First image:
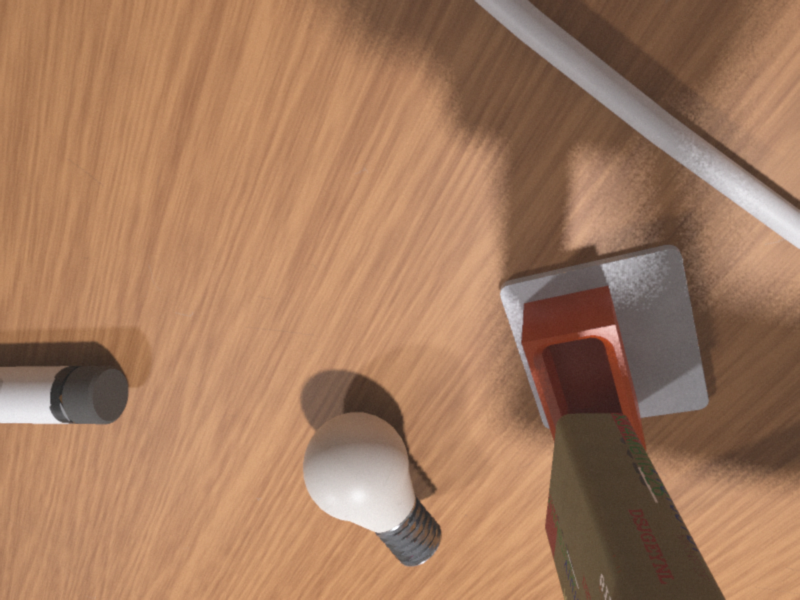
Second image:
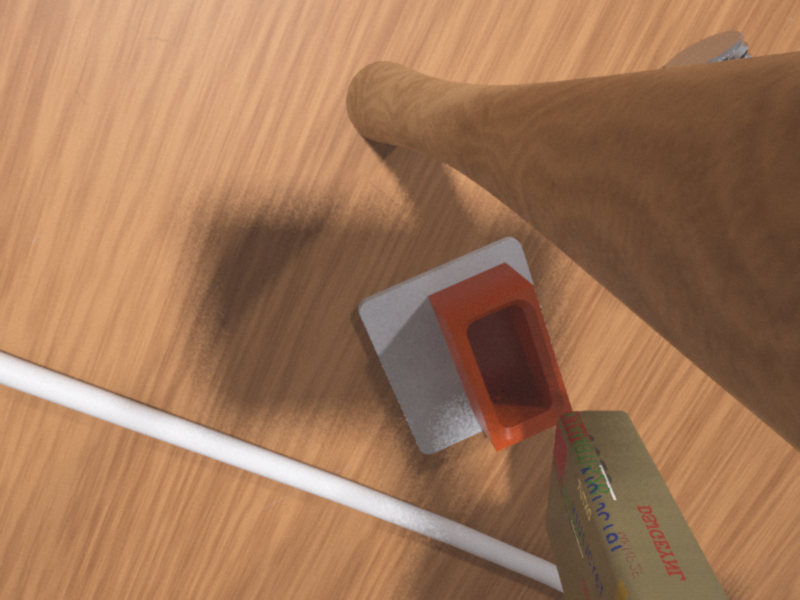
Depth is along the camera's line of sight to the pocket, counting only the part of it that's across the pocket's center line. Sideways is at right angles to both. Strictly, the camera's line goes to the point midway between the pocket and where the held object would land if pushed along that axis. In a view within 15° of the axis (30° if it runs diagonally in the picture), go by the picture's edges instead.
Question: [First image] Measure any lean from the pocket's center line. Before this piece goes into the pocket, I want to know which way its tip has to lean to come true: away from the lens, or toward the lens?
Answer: Toward the lens
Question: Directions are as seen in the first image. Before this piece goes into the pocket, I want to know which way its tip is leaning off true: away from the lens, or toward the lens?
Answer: Away from the lens
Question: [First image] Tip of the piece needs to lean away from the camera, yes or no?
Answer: No
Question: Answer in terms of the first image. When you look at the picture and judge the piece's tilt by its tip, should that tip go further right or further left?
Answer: The tip should go further right.
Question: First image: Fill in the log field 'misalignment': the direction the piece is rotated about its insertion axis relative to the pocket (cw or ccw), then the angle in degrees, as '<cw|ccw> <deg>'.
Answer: cw 19.4
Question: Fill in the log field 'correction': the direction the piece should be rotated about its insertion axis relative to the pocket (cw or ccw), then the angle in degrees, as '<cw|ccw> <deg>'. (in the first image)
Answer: ccw 19.4
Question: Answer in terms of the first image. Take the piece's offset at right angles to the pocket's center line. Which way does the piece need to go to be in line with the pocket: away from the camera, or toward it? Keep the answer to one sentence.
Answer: It needs to go away from the camera.
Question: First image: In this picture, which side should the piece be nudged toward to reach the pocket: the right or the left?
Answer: It should be nudged toward the right.
